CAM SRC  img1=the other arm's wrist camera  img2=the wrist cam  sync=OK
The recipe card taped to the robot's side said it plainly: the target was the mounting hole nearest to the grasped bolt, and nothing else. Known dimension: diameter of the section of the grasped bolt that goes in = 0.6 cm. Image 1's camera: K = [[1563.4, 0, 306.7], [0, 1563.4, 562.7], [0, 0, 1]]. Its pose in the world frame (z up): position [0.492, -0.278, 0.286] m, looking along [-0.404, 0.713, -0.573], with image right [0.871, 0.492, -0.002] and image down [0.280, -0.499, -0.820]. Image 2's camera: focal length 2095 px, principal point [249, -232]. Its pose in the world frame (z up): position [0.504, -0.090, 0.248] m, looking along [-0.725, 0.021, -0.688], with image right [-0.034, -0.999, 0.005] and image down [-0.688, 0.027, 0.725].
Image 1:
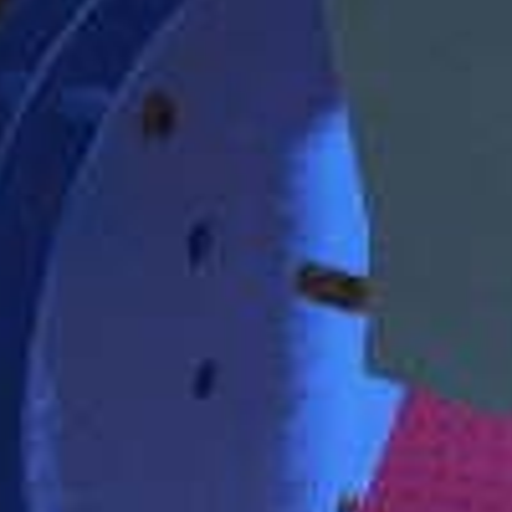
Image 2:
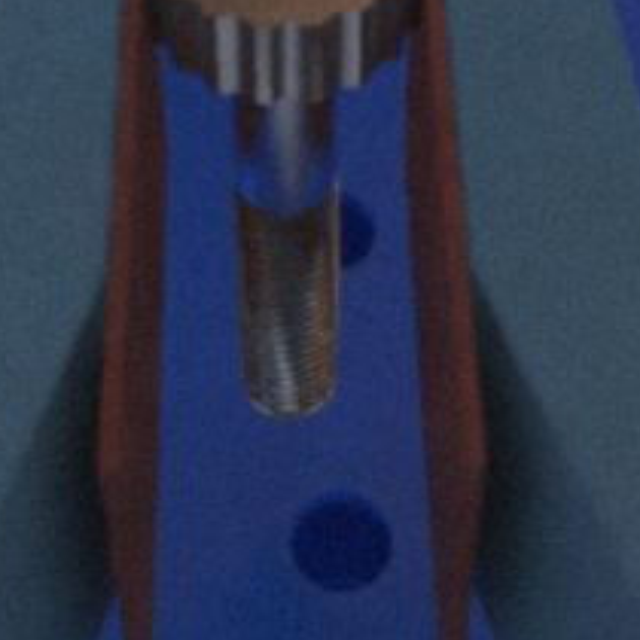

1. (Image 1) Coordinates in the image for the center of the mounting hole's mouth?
[200, 242]
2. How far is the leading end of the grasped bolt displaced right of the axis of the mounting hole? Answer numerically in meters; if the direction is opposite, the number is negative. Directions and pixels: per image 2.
-0.0031
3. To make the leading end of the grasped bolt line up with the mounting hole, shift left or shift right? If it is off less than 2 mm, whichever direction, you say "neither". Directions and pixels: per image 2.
Right
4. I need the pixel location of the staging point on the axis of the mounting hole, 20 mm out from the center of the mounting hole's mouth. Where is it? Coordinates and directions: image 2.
[340, 399]
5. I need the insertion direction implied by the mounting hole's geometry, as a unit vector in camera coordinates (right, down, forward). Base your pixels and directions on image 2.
[0.03, 0.69, 0.73]
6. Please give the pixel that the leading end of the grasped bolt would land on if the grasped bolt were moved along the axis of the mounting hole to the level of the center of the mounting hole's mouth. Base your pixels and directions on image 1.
[212, 256]
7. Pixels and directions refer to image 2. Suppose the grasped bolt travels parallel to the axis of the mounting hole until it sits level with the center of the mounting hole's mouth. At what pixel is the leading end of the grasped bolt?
[294, 491]
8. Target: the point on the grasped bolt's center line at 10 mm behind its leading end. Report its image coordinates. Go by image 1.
[359, 296]
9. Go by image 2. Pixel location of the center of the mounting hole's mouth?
[341, 540]
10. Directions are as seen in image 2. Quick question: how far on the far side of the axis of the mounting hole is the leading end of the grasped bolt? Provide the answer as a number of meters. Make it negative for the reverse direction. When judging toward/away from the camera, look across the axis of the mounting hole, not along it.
0.0035
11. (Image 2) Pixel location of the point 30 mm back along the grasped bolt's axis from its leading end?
[283, 75]
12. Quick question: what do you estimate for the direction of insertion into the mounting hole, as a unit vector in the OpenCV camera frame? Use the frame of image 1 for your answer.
[-0.87, -0.28, 0.40]
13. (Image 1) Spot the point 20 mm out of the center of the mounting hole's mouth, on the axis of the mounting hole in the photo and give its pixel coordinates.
[315, 269]
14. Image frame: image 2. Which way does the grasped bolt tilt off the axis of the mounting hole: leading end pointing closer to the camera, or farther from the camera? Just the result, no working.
Closer
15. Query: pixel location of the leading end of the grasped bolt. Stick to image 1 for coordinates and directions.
[301, 278]
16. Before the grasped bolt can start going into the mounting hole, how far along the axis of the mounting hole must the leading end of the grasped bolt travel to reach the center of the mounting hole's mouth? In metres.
0.0159 m
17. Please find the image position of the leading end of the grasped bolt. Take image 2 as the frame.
[289, 379]
